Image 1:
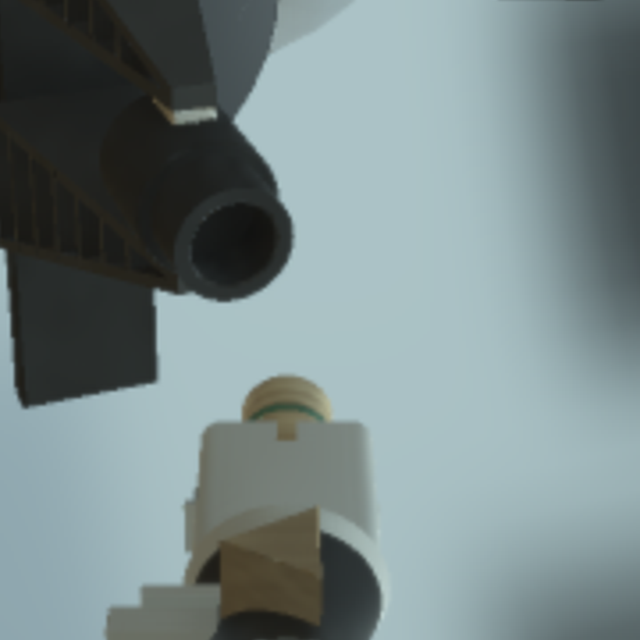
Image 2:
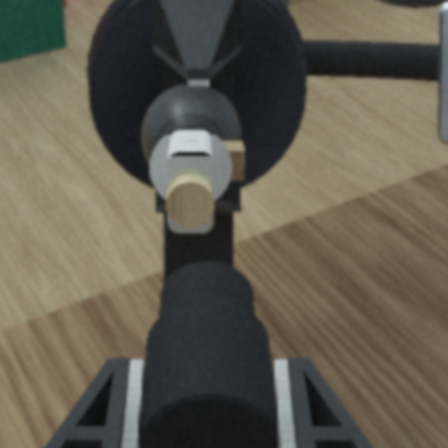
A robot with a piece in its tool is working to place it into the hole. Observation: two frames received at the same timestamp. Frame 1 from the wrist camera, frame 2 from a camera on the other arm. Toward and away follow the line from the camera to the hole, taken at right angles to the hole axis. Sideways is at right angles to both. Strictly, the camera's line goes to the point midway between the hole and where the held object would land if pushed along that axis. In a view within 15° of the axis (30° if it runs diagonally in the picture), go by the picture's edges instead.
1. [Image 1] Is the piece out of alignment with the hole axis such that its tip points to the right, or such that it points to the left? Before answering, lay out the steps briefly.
Tip at [286, 411]
20 mm back along its center line: [286, 552]
If it were straight, that would be at [373, 542]
The difference has a component of 77.0 px to the left
At about 12.68 px/mm, that's 77.0 / 12.68 = 6.1 mm
Its back end leans asin(6.1 / 20) = 18° that way, so its tip points to the right
Final answer: Right
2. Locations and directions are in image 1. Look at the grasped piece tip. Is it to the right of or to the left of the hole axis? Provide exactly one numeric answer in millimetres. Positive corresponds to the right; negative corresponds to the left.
-5.0
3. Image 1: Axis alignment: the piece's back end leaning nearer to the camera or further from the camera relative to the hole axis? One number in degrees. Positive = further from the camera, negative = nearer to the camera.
-10
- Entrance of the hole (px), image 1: [234, 245]
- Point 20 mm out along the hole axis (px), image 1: [304, 340]
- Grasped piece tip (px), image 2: [190, 204]
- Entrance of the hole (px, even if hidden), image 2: [207, 298]
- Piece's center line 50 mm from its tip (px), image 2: [191, 138]
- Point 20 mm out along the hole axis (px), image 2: [205, 209]
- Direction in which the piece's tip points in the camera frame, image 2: [0.02, 0.07, -1.00]
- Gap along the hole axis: 27.1 mm
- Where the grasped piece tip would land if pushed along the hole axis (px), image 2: [189, 322]
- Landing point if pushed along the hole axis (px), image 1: [195, 273]
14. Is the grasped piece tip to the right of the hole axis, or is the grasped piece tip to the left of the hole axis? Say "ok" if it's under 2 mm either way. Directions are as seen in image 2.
Left
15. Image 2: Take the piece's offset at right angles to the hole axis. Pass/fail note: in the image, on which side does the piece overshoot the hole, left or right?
Left
